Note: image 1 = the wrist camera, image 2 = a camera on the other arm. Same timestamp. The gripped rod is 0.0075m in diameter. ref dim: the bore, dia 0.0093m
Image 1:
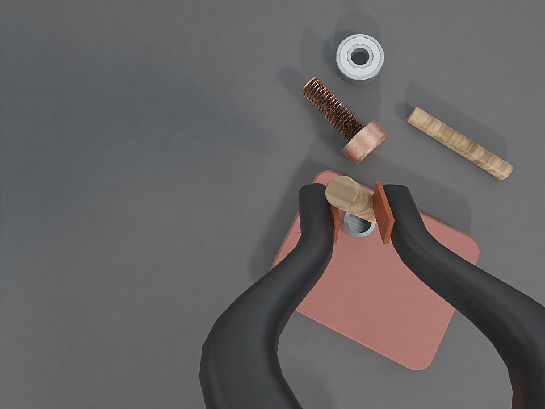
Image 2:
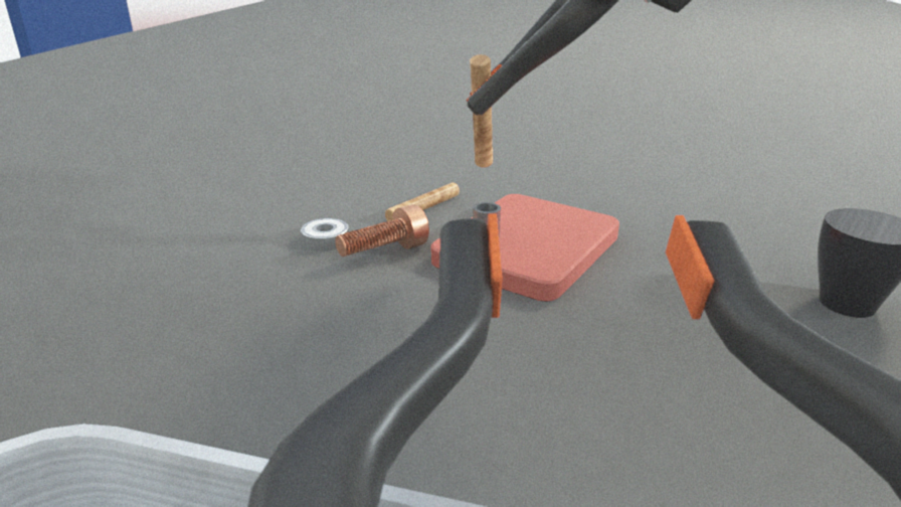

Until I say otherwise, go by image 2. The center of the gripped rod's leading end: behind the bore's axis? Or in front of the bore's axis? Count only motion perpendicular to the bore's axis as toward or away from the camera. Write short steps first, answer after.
Tip at x=483, y=162, bore at x=486, y=207
Gap along the axis ≈ 19.7 mm
Pushed straight in, it lands at x=482, y=205
Its miss has a component of 1.7 px away from the viewer
Scale that way ≈ 0.91 px/mm
Offset = 1.7 / 0.91 = 1.9 mm
Answer: behind
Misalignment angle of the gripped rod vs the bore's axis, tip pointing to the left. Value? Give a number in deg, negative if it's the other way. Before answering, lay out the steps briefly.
Tip at x=483, y=162
30 mm back along its center line: x=481, y=102
If it were straight, that would be at x=486, y=90
The difference has a component of 3.7 px to the left
At about 2.56 px/mm, that's 3.7 / 2.56 = 1.4 mm
Its rear end leans asin(1.4 / 30) = 3° that way, so its tip points to the right
Answer: -3
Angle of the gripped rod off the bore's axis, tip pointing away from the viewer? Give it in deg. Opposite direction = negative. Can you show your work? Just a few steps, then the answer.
If it were straight, the gripped rod would be seen about 71° from end-on
It's seen about 50° from end-on
Its rear end leans 71 - 50 = 21° toward the viewer, so its tip points away from the viewer
Answer: 21
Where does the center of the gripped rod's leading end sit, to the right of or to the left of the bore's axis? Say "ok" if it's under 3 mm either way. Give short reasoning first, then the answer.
Tip at x=483, y=162, bore at x=486, y=207
Gap along the axis ≈ 19.7 mm
Pushed straight in, it lands at x=482, y=205
Its miss has a component of 4.5 px to the left
Scale that way ≈ 2.33 px/mm
Offset = 4.5 / 2.33 = 1.9 mm
Answer: ok
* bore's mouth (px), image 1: x=359, y=221
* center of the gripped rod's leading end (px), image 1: x=375, y=212
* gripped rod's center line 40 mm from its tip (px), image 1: x=349, y=196
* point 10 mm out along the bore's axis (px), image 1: x=364, y=219
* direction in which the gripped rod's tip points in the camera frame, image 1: [0.40, 0.11, 0.91]
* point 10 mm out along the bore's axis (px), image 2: x=487, y=185
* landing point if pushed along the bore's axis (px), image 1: x=364, y=215
